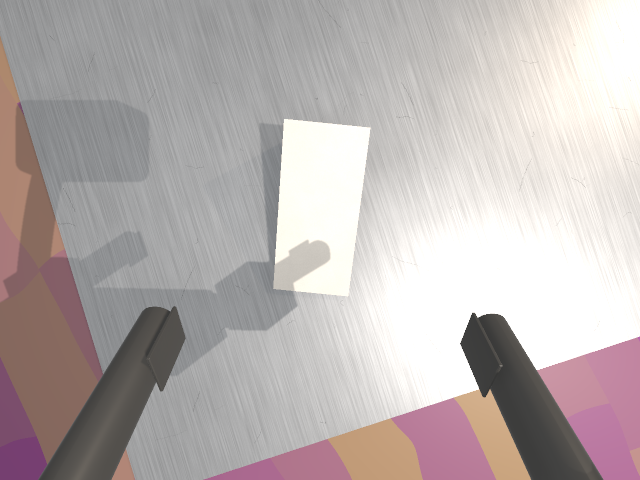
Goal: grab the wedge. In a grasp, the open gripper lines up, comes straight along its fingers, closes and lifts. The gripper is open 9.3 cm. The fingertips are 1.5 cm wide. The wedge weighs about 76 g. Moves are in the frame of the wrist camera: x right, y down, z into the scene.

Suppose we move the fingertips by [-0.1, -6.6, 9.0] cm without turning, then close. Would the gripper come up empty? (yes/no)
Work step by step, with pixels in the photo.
Open fingertips: [243, 174] and [397, 178]
Their height above the table: 1.6 cm
Way in: clear.
The fingers overlap it by 1.2 cm from their tips.
Width at the pads: 4.8 cm
Once gripped, the pads press on it head-on.
Weight: about 76 g
Center of mass: [320, 193]
The pads can hold that.
Answer: no

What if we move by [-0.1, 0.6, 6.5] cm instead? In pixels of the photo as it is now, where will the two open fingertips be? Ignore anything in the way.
[231, 302] and [408, 305]

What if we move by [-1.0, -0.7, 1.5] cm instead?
[171, 294] and [420, 299]

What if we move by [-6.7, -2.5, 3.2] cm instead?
[54, 244] and [274, 249]

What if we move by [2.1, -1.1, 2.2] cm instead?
[257, 281] and [493, 286]

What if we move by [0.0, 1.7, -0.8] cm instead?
[169, 386] and [477, 392]

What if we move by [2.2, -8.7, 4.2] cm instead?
[268, 106] and [472, 111]

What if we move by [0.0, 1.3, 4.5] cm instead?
[222, 326] and [423, 330]

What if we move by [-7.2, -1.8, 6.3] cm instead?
[93, 257] and [273, 261]
